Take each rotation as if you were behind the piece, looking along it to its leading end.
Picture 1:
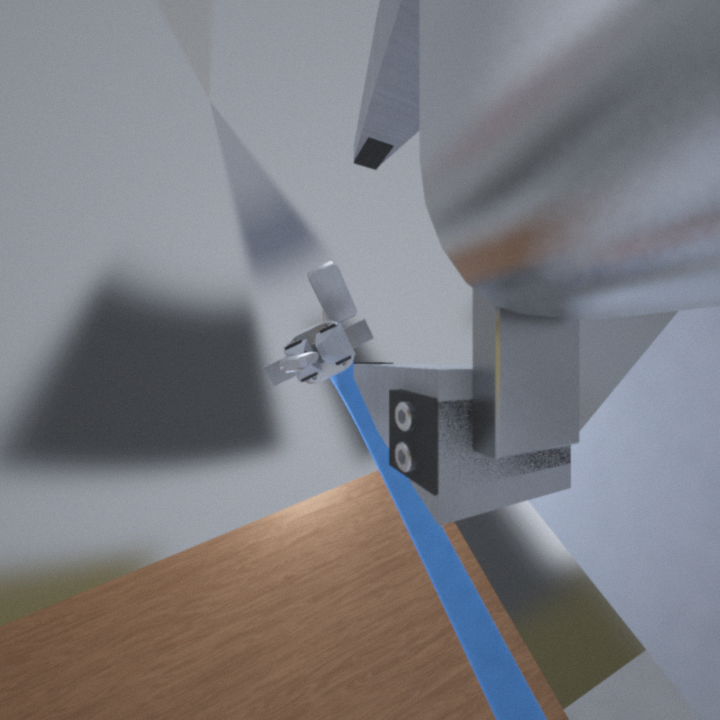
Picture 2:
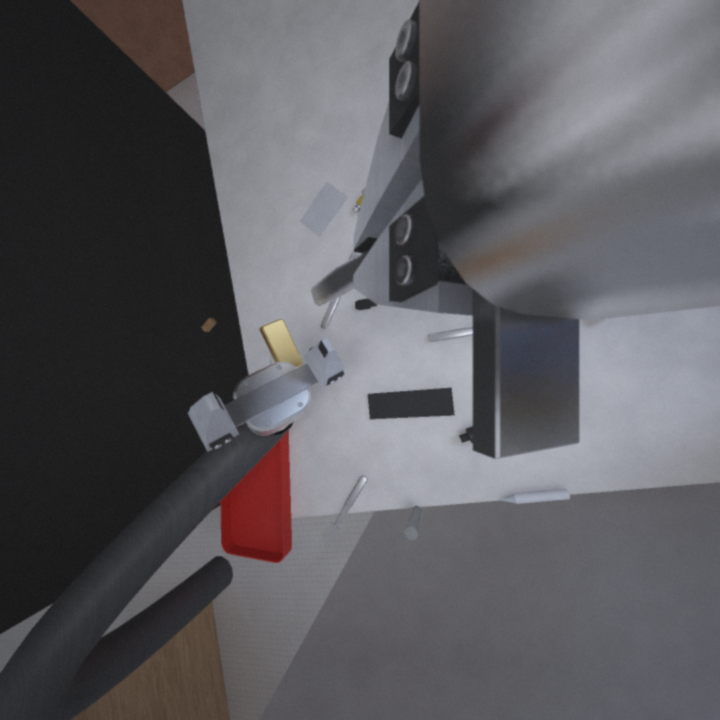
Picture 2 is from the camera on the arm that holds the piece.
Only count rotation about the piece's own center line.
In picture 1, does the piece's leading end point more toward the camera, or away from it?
Toward
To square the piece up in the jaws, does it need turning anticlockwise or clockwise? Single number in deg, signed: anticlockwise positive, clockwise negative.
-17.1
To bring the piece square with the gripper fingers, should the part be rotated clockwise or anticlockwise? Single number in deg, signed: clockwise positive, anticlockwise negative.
17.1
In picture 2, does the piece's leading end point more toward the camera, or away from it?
Away
